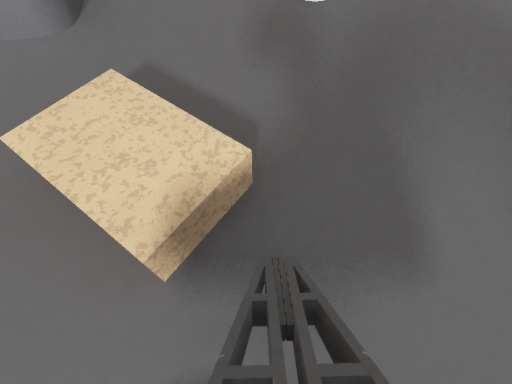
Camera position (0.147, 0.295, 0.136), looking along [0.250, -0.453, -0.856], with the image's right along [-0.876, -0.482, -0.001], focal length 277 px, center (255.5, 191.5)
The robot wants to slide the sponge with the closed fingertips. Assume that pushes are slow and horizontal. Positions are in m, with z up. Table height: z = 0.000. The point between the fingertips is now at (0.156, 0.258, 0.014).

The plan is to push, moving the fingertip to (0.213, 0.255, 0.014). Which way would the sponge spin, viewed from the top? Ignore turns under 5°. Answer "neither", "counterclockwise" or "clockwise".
neither

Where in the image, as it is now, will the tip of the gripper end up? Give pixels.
(177, 205)

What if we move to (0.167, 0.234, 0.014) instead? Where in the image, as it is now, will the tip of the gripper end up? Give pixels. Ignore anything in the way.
(279, 212)

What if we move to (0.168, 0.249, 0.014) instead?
(263, 235)
